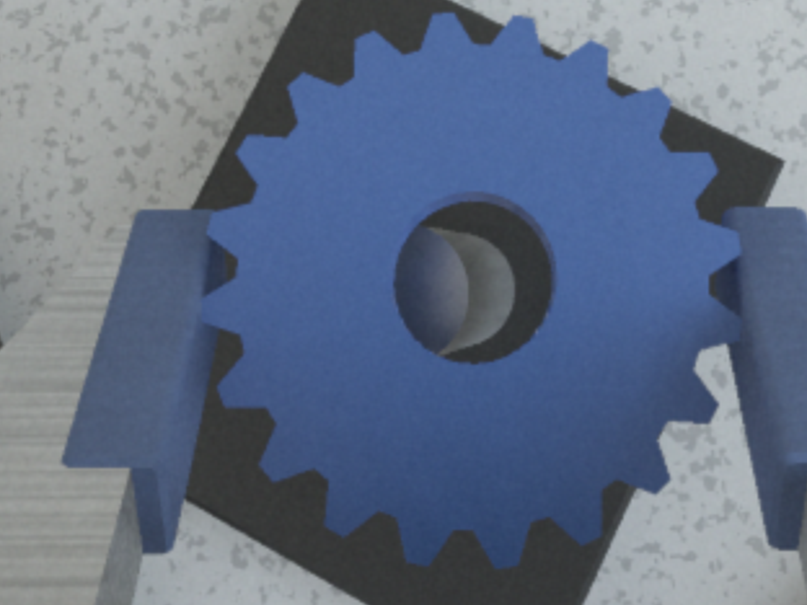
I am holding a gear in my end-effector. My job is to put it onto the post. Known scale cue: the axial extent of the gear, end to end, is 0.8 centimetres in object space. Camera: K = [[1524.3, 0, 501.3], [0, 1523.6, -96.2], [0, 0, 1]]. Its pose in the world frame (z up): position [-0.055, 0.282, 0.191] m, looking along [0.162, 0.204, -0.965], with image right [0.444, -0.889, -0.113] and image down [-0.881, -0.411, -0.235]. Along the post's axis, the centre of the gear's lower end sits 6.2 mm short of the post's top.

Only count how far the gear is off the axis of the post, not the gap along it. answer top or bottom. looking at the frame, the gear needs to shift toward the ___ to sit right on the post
bottom
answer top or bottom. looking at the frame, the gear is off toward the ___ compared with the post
top
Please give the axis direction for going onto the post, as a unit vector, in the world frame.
[0.00, 0.00, -1.00]
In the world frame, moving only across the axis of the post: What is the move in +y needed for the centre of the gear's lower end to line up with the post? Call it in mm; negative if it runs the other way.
6.3
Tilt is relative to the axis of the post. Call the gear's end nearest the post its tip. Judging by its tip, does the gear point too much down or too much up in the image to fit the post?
down
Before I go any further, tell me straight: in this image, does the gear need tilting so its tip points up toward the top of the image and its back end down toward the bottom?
Yes
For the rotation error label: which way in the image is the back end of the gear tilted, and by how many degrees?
Right, 7.5°
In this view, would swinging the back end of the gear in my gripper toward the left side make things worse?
No
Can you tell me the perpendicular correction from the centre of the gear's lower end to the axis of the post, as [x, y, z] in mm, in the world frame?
[-4.4, 6.3, 0.0]
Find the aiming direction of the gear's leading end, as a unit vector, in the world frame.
[-0.11, 0.09, -0.99]
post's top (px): [399, 293]
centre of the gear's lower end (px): [473, 281]
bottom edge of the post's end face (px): [398, 366]
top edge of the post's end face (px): [400, 222]
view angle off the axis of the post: 10.2°
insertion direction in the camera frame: [0.11, 0.23, 0.97]
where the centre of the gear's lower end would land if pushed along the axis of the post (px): [482, 281]
